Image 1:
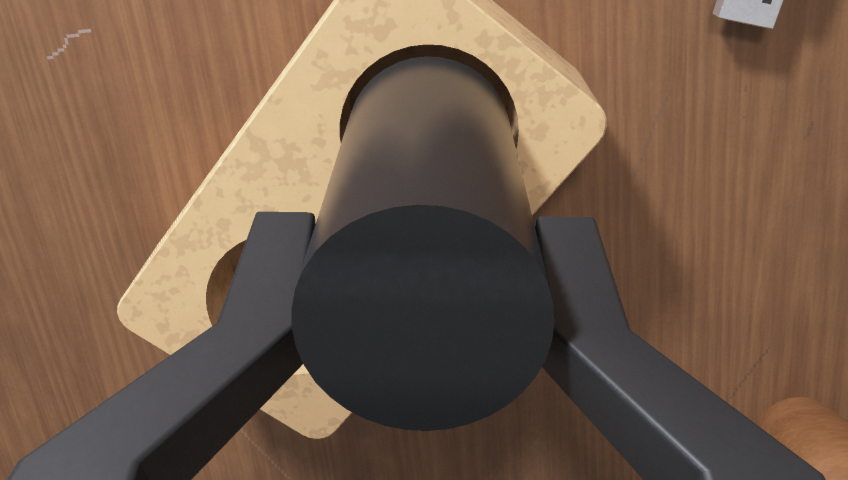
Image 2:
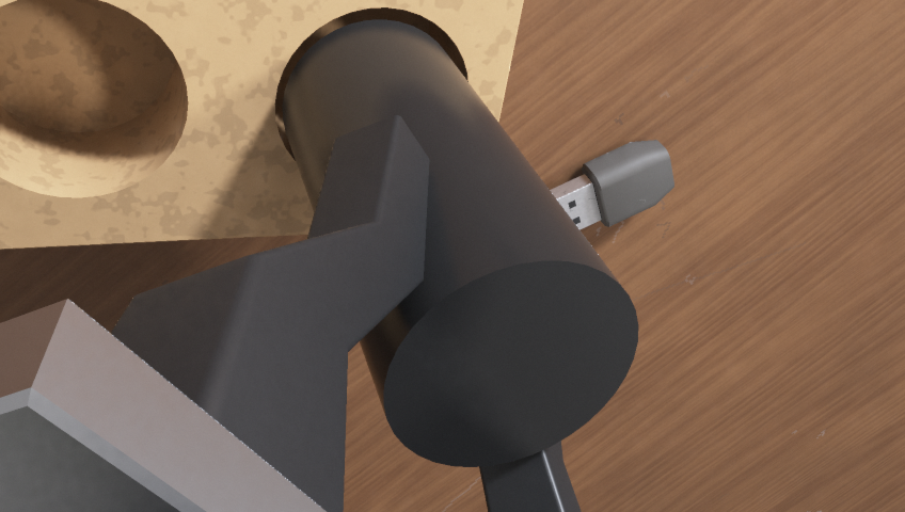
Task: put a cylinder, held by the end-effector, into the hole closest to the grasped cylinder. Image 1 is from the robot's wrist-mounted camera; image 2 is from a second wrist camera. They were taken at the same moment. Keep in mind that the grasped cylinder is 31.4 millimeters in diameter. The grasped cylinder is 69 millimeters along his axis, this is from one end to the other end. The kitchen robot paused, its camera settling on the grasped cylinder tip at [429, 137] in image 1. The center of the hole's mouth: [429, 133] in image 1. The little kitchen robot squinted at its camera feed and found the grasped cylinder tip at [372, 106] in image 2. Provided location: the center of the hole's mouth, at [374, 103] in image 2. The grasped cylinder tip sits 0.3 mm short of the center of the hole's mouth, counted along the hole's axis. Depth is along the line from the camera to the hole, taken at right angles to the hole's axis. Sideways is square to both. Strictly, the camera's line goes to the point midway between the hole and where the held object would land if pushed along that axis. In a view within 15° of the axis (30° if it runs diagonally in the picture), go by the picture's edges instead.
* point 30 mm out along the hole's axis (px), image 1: [428, 192]
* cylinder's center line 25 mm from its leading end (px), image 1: [427, 185]
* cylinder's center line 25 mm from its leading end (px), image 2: [411, 178]
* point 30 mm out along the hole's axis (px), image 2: [425, 192]
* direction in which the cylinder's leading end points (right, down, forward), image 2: [-0.31, -0.56, 0.77]
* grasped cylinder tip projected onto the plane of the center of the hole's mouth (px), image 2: [372, 105]
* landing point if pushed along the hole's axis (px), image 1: [429, 136]
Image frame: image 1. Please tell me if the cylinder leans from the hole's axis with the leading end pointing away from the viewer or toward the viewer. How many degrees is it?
0°
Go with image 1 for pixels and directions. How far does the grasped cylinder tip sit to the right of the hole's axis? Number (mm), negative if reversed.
0.0
